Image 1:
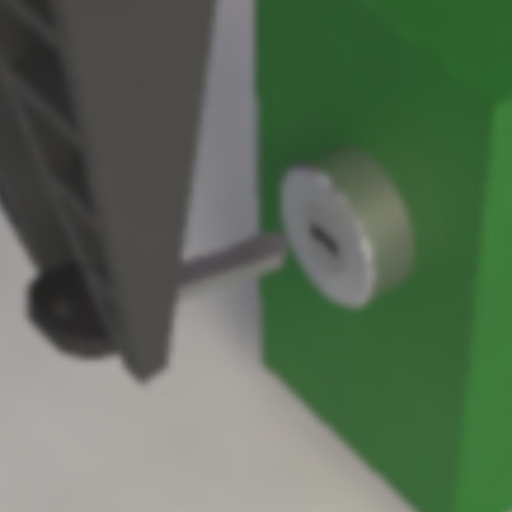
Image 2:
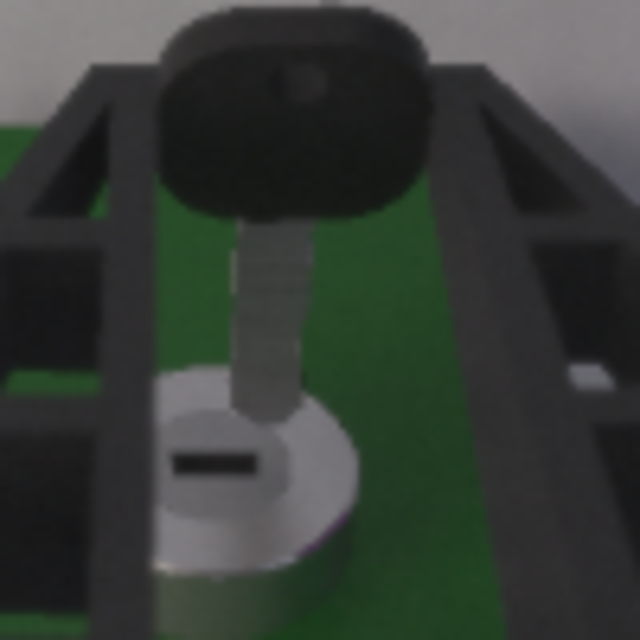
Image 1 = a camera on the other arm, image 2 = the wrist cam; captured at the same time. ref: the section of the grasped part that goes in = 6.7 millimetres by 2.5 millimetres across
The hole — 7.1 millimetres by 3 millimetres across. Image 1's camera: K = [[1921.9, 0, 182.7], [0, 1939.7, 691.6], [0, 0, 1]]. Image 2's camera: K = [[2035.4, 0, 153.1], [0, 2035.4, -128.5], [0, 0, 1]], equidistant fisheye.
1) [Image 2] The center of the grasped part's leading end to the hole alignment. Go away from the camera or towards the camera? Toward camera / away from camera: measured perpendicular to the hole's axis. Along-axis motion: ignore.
towards
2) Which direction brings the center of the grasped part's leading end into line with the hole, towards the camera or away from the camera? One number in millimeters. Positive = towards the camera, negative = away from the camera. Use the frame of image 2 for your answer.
1.7
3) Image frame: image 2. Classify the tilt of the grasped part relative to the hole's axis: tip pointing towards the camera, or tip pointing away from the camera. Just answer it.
away
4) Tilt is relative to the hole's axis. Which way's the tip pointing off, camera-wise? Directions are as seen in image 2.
Away from the camera.
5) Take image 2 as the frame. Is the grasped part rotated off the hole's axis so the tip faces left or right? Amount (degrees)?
1 deg left
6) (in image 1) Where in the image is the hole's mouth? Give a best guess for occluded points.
[324, 238]
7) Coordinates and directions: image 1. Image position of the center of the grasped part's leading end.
[284, 243]
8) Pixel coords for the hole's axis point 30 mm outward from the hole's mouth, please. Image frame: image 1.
[169, 322]
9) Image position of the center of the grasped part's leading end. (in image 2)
[269, 412]
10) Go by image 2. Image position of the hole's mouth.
[214, 464]
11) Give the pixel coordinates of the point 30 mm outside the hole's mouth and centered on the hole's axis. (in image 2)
[222, 183]
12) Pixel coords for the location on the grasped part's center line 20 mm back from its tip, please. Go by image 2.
[281, 266]
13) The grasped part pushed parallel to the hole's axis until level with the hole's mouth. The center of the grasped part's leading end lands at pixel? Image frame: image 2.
[267, 451]
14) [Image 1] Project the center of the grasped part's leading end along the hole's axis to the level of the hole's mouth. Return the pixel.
[307, 230]
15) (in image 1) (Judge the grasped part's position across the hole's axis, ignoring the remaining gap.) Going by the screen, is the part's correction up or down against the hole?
The correction is down on the screen.
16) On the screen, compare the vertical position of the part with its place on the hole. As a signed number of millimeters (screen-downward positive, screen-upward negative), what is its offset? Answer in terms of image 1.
-2.3 mm
